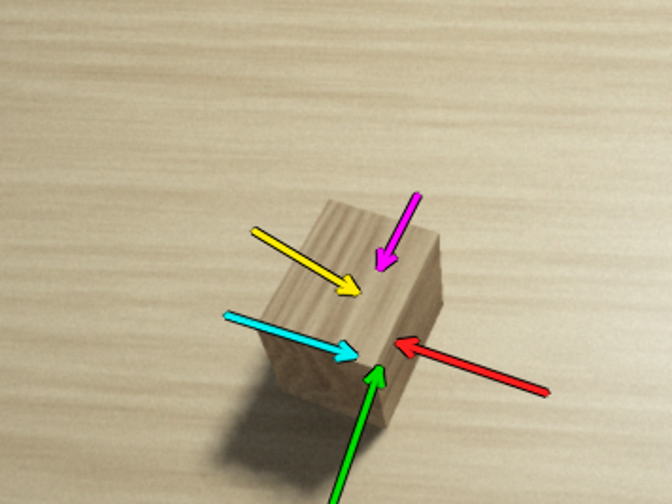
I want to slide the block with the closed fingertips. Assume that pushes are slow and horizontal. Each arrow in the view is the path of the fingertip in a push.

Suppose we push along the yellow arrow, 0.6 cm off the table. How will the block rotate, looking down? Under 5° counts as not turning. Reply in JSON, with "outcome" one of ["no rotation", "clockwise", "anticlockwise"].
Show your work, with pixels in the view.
The push goes from [254, 231] to [356, 291].
In the view, it goes mostly right.
The center of mass is at [358, 315]. Projected to the push's height, it's at [362, 333].
The push's line passes above the center of mass.
Pushing right, above the center of mass, turns it clockwise.
Answer: {"outcome": "clockwise"}
